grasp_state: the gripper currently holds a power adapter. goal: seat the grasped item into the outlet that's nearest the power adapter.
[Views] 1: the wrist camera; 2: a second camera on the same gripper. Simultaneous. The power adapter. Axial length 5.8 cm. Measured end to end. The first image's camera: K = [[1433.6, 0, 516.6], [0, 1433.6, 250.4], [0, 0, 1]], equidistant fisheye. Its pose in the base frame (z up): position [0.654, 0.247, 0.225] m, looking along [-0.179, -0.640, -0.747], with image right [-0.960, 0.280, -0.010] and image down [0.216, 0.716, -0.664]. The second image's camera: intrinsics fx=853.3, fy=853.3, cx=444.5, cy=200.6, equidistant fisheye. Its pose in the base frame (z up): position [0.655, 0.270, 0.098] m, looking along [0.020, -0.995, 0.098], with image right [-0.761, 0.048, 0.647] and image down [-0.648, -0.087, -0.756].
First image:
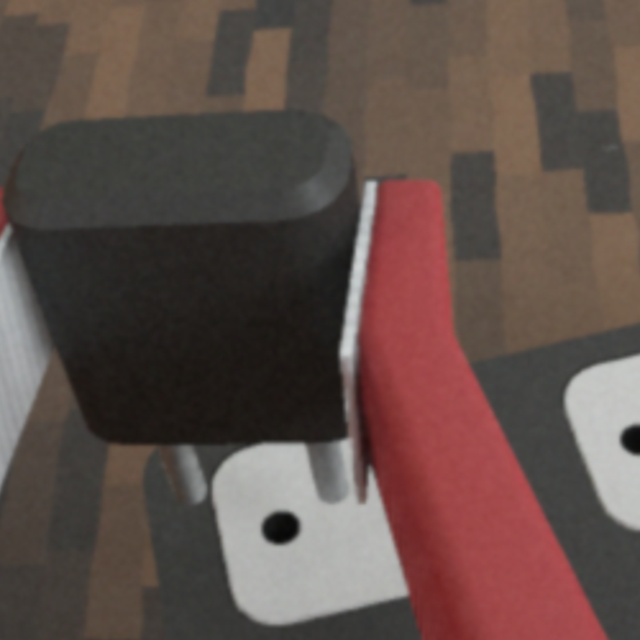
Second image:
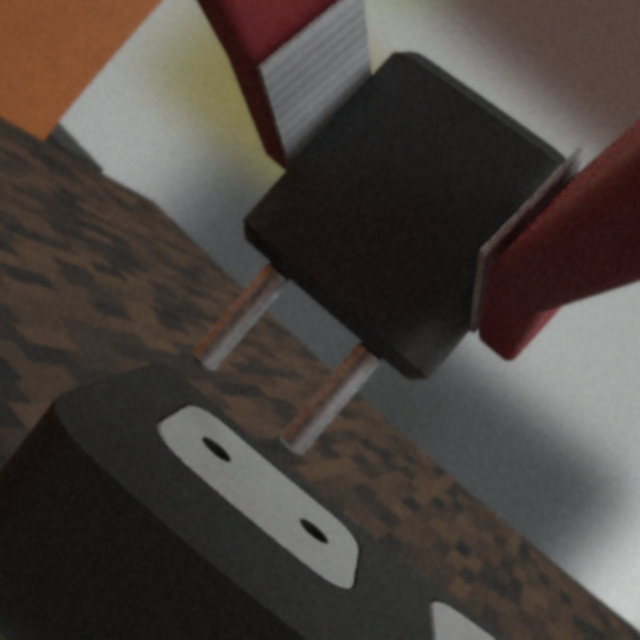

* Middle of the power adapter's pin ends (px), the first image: (261, 493)
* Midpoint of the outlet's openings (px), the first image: (349, 511)
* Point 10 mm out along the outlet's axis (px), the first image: (341, 471)
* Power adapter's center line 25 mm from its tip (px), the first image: (226, 367)
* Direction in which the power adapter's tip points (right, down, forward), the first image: [0.03, 0.72, 0.70]
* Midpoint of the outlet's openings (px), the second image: (265, 490)
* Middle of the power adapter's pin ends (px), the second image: (244, 404)
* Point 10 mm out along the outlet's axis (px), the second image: (306, 442)
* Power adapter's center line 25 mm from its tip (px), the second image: (351, 278)
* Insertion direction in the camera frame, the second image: [-0.65, 0.76, -0.10]
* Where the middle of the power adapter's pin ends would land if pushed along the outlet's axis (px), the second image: (211, 442)
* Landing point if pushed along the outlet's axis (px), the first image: (270, 524)
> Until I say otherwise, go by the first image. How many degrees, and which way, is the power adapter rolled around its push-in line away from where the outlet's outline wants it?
16° clockwise.
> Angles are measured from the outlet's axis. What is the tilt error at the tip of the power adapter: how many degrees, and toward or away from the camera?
4° toward the camera
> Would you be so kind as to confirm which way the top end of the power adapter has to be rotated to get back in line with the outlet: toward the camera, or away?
Toward
